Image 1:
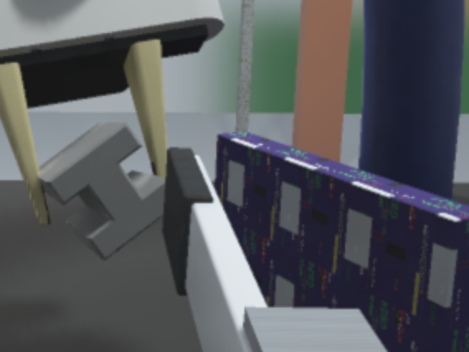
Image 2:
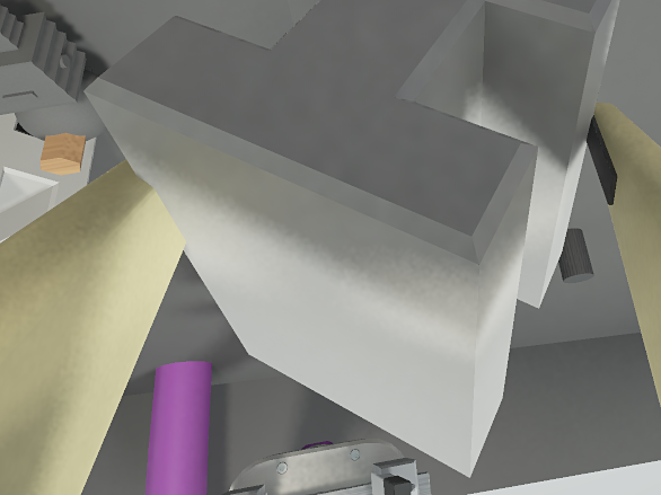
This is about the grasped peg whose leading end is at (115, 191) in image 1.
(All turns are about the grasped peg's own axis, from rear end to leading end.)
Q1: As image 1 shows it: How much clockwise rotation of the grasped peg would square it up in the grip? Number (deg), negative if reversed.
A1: 26
